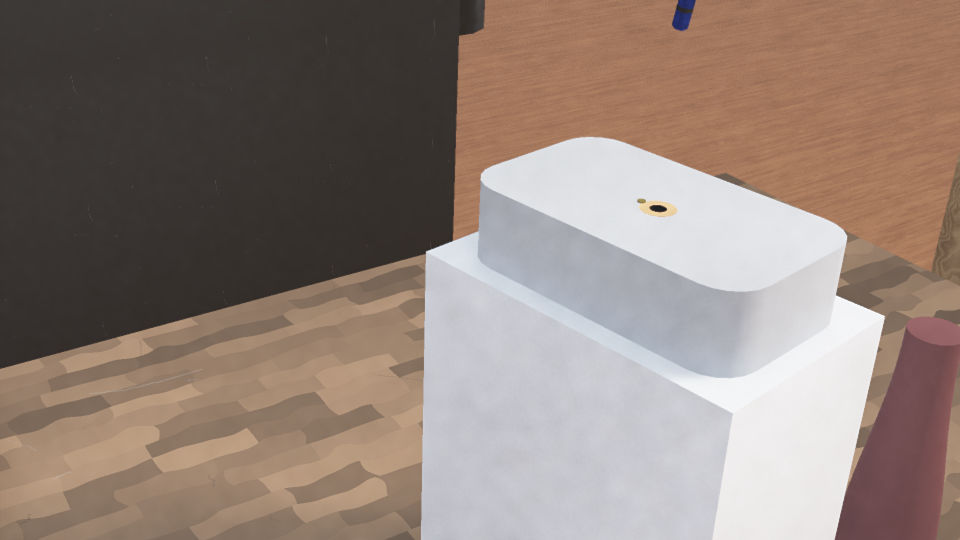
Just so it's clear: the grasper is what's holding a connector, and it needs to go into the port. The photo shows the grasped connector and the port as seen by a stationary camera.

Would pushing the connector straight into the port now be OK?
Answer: Not yet. Swing the connector's top 8 degrees left and 8 degrees away from the camera, pivoting on its tip. Then guide it straight in.
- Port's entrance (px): (658, 208)
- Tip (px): (679, 28)
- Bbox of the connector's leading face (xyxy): [673, 25, 685, 30]
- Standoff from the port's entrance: 41 mm
